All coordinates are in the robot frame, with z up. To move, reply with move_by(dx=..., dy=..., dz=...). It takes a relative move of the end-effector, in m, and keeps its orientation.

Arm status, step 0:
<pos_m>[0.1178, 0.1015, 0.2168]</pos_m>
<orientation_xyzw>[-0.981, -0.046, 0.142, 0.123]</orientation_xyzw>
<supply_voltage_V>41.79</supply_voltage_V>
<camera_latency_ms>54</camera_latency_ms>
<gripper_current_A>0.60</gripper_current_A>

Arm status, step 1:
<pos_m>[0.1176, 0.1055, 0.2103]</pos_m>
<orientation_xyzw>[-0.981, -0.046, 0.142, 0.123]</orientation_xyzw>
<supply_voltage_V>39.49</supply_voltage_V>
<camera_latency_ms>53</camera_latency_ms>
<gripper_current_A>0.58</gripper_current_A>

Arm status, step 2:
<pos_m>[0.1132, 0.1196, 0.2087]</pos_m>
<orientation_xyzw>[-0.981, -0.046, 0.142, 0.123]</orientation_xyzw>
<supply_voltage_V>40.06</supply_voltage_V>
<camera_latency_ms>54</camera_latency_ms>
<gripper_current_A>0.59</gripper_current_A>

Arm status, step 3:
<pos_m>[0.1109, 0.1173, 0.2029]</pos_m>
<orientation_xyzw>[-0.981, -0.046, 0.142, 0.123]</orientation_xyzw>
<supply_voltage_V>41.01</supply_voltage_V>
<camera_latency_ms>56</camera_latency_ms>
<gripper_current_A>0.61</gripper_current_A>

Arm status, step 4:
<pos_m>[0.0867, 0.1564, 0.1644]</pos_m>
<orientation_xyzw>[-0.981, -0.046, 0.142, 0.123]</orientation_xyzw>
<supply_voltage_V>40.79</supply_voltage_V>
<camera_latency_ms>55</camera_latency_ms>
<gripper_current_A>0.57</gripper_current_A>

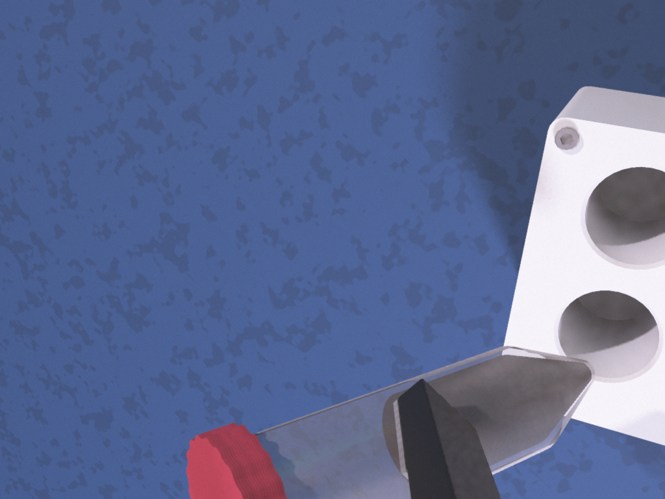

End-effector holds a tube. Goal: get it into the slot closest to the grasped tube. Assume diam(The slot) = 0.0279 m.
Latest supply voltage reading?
40.79 V
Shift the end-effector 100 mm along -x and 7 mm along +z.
move_by(dx=-0.1000, dy=0.0000, dz=0.0070)
